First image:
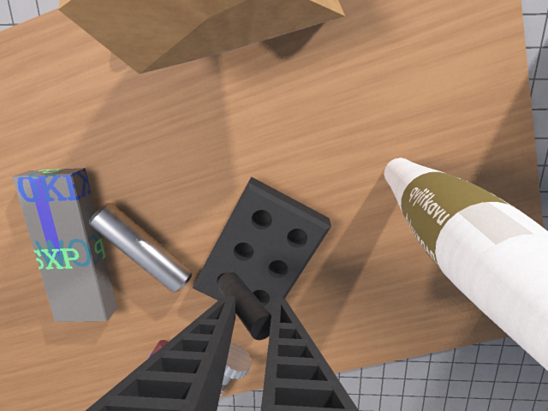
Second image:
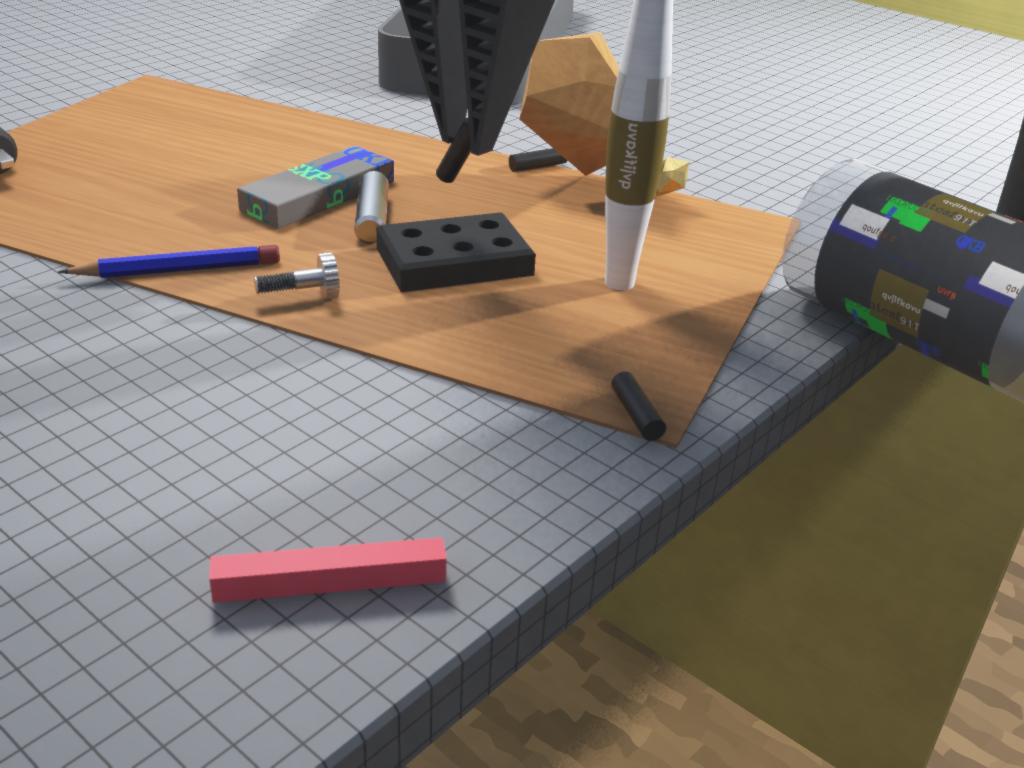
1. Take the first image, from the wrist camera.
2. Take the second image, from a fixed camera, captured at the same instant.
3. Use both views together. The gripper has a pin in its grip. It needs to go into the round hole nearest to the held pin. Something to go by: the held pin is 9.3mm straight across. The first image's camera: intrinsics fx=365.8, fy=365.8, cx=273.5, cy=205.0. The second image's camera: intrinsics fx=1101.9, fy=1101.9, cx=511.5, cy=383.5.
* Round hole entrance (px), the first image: (243, 251)
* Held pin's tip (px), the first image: (228, 282)
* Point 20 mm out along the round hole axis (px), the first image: (237, 272)
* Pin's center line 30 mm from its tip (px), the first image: (260, 324)
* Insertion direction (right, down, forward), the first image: [0.05, -0.32, 0.95]
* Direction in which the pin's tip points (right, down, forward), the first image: [-0.46, -0.29, 0.84]
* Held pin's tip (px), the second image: (445, 175)
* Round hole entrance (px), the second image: (450, 228)
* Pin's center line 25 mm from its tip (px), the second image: (467, 137)
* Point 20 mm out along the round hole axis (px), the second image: (451, 188)
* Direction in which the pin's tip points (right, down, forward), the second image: [-0.42, 0.51, 0.75]
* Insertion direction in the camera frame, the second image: [-0.05, 0.83, 0.55]
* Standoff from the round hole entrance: 25.7 mm
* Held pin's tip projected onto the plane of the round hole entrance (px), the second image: (444, 227)
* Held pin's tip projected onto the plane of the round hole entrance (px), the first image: (237, 254)
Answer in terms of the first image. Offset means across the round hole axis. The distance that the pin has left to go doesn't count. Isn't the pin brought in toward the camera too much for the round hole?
No
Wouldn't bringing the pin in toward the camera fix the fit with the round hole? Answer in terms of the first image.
Yes
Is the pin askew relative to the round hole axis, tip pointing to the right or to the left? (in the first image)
Left
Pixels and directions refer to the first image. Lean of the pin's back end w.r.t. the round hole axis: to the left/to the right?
Right
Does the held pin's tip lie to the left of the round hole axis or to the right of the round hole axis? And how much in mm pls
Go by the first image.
Left, 2.2 mm
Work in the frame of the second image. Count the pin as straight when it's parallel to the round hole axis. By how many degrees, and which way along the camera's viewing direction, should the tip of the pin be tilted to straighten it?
23° toward the camera
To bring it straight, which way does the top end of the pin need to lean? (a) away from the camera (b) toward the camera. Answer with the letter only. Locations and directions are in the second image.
a
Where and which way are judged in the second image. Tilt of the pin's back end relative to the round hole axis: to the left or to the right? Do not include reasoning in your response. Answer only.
Right
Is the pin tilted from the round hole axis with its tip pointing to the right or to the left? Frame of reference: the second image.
Left
